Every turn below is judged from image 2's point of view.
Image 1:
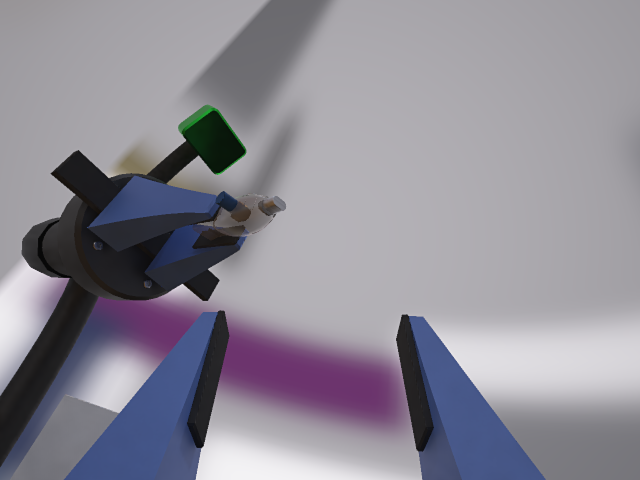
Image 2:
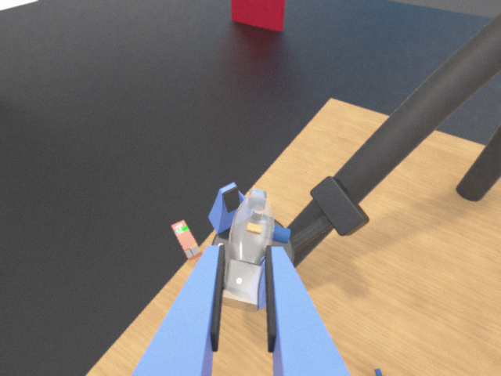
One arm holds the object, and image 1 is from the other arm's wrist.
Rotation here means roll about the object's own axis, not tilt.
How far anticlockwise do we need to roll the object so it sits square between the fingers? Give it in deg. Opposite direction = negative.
11
